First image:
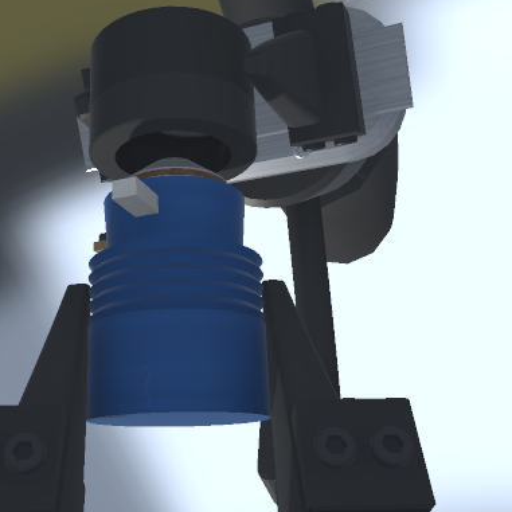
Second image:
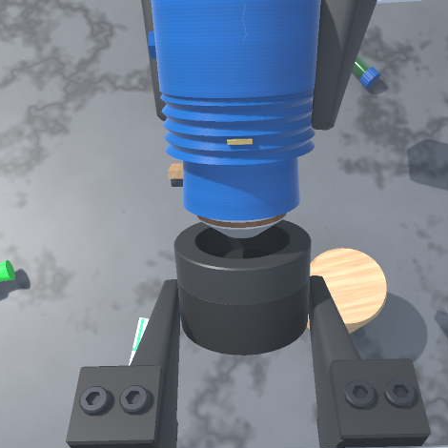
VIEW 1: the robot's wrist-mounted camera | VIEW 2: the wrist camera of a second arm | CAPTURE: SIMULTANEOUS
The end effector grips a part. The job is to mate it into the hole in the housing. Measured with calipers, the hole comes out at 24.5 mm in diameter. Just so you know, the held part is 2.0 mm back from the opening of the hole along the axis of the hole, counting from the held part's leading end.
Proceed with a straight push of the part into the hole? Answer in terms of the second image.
Yes. It's lined up and straight, so guide it straight in.

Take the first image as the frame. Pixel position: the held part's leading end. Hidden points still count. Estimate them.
(173, 167)

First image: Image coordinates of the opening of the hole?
(173, 158)

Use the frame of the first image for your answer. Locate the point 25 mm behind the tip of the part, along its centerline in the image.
(175, 282)

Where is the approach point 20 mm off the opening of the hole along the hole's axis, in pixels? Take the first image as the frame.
(175, 249)

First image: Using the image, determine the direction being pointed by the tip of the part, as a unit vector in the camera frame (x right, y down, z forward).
[-0.02, -0.96, 0.27]

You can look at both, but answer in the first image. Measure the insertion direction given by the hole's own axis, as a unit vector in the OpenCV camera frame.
[-0.02, -0.96, 0.27]

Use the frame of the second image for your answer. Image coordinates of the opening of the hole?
(242, 238)

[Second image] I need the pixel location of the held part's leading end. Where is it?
(242, 231)

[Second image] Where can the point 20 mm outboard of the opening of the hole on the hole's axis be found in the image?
(240, 160)

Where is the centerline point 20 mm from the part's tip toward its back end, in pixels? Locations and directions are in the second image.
(240, 152)

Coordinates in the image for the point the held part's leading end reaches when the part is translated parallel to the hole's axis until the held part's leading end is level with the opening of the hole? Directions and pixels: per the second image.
(242, 238)

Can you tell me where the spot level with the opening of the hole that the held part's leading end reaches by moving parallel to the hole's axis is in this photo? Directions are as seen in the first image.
(173, 158)
